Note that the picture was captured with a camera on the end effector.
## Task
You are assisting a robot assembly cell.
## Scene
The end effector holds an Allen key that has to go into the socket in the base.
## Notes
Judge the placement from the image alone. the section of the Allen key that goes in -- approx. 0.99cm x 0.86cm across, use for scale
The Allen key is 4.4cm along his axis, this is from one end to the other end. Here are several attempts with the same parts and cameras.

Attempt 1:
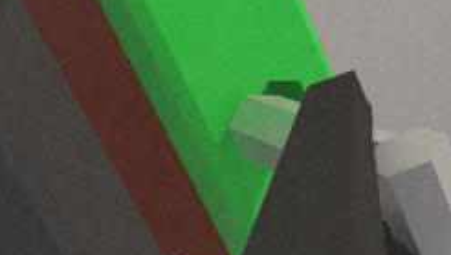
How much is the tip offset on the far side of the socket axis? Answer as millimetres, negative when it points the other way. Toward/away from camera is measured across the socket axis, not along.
-3.4
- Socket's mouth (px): (282, 111)

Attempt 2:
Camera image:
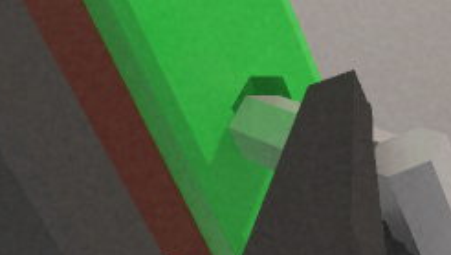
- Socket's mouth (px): (263, 106)

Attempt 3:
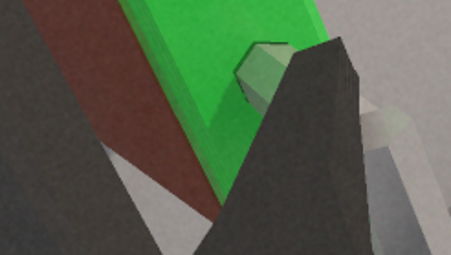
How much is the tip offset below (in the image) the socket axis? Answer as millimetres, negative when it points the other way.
0.0
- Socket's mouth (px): (267, 72)

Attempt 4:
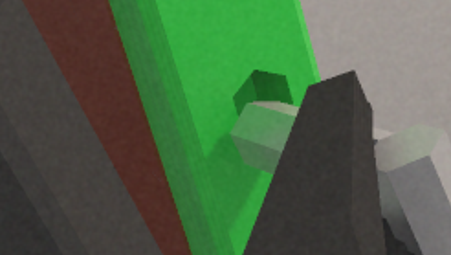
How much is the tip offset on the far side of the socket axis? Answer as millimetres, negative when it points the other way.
-0.4
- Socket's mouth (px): (264, 103)
